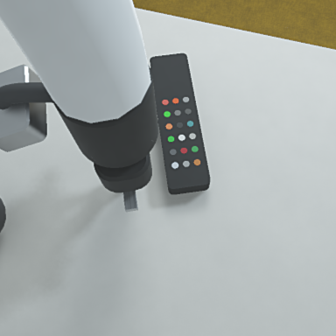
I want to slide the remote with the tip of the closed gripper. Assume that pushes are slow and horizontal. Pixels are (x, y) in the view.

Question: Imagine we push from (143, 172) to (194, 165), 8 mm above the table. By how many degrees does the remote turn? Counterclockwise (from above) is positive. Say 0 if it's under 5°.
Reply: 23
